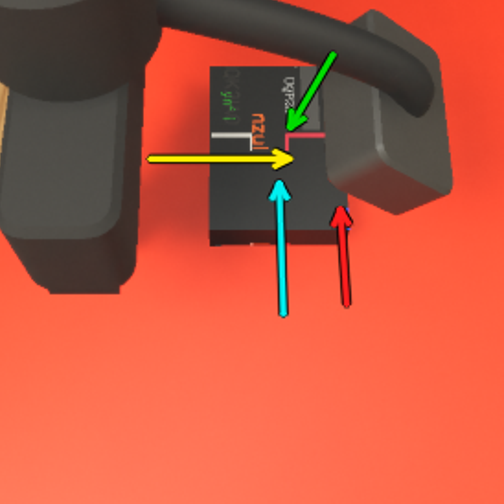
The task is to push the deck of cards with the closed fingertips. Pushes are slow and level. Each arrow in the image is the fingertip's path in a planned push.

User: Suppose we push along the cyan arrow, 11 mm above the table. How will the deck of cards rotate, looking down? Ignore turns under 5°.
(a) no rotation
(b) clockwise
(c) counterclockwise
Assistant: a
